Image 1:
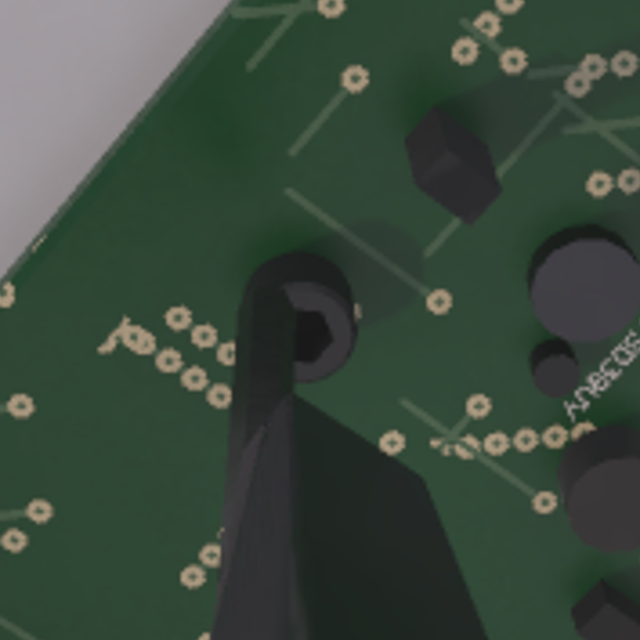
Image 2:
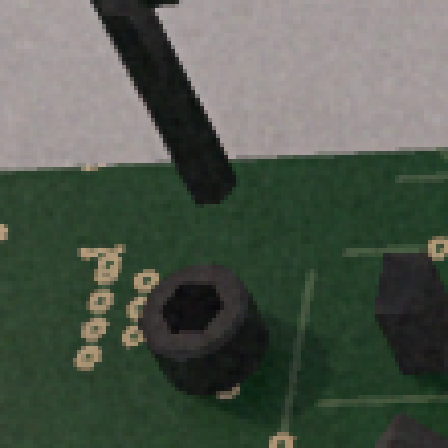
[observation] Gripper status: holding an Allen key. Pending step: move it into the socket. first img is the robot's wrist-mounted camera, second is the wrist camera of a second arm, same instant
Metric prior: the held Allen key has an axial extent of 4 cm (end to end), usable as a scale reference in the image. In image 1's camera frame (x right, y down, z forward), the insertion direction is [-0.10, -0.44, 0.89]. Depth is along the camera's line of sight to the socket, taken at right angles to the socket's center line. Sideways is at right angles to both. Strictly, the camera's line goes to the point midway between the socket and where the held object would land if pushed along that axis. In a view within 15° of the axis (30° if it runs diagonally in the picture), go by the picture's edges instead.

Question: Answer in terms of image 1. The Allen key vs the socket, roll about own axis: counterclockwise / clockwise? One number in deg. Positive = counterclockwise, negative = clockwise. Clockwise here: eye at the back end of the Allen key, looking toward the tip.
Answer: 5
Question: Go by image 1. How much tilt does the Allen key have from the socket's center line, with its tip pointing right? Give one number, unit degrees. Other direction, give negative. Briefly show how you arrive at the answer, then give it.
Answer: Tip at [267, 307]
10 mm back along its center line: [263, 379]
If it were straight, that would be at [273, 381]
The difference has a component of 10.0 px left
At about 17.78 px/mm, that's 10.0 / 17.78 = 0.6 mm
Its back end leans asin(0.6 / 10) = 3° that way, so its tip points right
Final answer: 3
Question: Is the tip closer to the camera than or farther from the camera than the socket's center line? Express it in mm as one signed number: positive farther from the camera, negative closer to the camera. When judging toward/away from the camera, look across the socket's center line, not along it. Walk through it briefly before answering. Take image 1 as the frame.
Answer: Image 1: tip at [267, 307], socket at [301, 336]
Image 2: tip at [213, 186], socket at [191, 307]
Let g be the gap along the axis, d the offset away from image 1's camera, and s the offset to the right in image 1
s ≈ -1.9 mm
In image 1 it looks -2.0 mm out along the axis: 0.43 g + 0.9 d + 0.01 s = -2.0
In image 2 it looks 6.1 mm out along the axis: 0.59 g - 0.15 d - 0.8 s = 6.1
Solving: g = 6.4 mm, d = -5.3 mm
Final answer: -5.3
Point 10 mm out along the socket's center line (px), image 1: [310, 408]
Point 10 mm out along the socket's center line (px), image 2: [145, 225]
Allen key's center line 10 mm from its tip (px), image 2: [166, 92]
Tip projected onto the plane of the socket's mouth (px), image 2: [241, 239]
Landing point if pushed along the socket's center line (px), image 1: [263, 264]
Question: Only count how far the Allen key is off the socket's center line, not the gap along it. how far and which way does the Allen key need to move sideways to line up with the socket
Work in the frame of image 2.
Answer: 4.7 mm left
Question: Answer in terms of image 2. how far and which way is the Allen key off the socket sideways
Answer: 4.7 mm right
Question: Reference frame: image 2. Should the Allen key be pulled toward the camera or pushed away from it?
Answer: pulled
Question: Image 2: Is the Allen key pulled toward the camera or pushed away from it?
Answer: pushed
